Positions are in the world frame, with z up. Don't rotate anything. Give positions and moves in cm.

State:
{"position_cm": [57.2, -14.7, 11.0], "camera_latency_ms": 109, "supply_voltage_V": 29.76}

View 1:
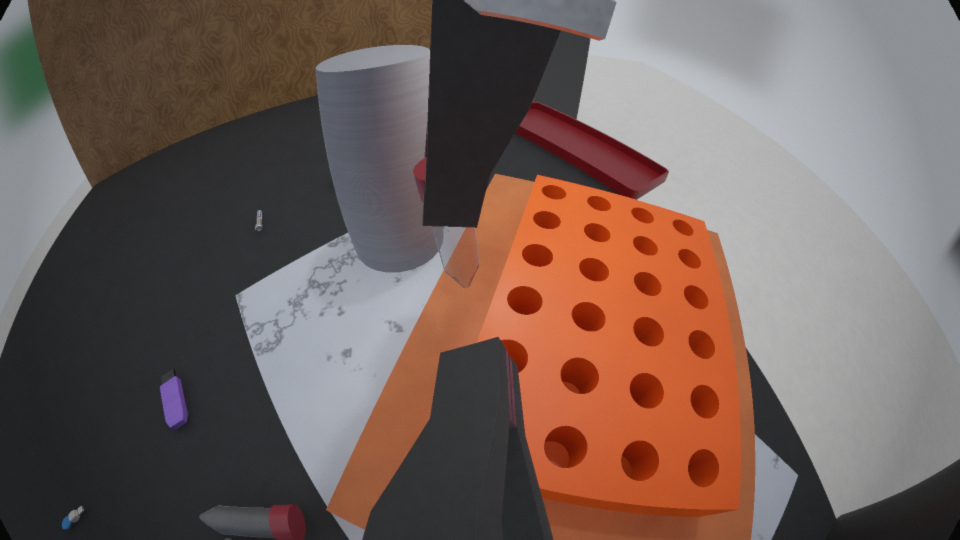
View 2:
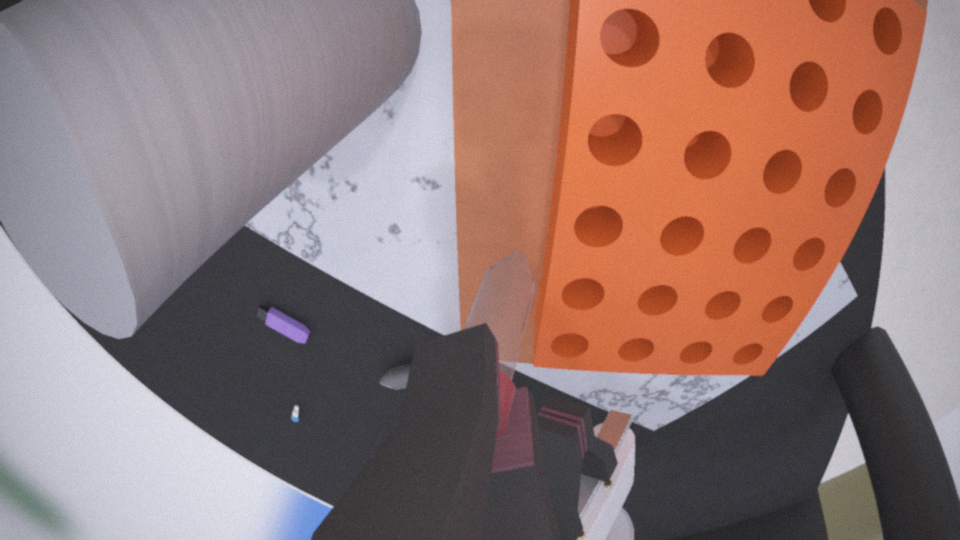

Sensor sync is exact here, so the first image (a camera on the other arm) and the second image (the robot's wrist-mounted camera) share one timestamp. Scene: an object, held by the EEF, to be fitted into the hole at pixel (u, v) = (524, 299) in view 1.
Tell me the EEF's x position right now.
57.2
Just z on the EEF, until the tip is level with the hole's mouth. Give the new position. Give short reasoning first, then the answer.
Now at [57.2, -14.7, 11.0]
Move by [0.0, 0.0, -1.0]
x: 57.2 + 0.0 = 57.2
y: -14.7 + 0.0 = -14.7
z: 11.0 - 1.0 = 10.0
Final answer: [57.2, -14.7, 10.0]
